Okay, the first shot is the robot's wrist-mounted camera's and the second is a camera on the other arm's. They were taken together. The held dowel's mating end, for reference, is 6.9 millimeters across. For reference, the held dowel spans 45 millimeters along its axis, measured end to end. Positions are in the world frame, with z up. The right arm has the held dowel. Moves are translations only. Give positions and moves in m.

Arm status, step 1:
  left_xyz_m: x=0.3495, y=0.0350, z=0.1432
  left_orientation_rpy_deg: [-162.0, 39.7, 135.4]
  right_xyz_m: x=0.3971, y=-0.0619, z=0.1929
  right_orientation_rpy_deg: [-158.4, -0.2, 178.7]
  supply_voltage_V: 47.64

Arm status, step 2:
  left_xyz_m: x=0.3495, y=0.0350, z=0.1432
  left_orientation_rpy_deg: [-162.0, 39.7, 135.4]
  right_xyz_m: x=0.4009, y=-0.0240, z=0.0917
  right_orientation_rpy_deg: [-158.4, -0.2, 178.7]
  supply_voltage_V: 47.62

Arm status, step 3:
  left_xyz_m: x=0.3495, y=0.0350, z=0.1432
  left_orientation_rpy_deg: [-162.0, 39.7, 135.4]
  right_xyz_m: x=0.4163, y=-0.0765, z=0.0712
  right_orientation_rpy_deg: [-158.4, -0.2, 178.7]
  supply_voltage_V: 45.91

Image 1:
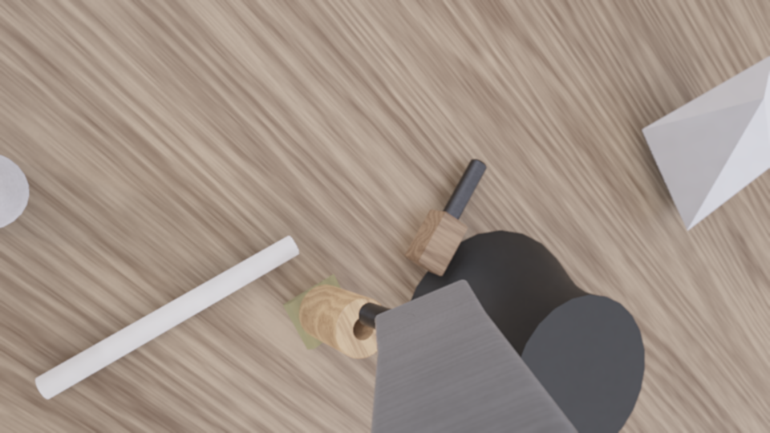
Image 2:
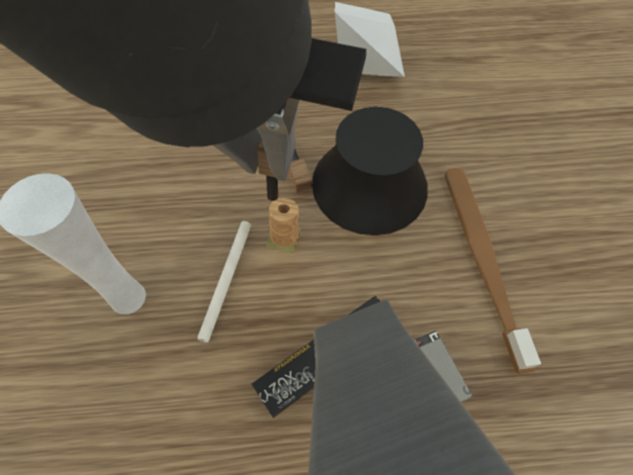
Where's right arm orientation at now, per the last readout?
[-158.4, -0.2, 178.7]

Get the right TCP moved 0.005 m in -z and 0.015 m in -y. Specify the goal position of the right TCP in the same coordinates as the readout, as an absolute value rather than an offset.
x=0.4163, y=-0.0915, z=0.0662
